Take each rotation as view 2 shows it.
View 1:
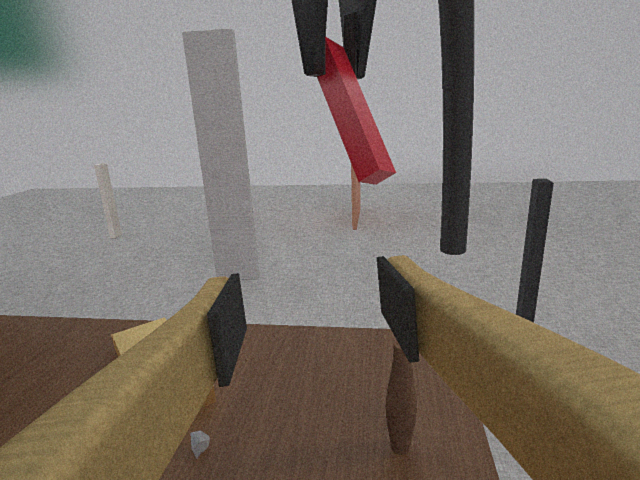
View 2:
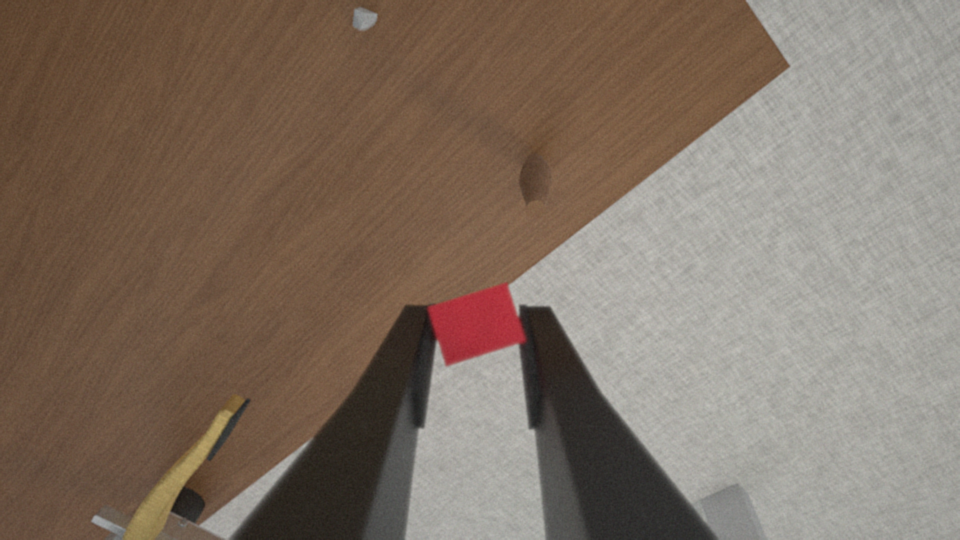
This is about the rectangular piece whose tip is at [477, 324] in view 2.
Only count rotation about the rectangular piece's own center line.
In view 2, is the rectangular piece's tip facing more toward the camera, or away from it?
away
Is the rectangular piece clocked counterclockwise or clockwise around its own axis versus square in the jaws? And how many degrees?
18° counterclockwise
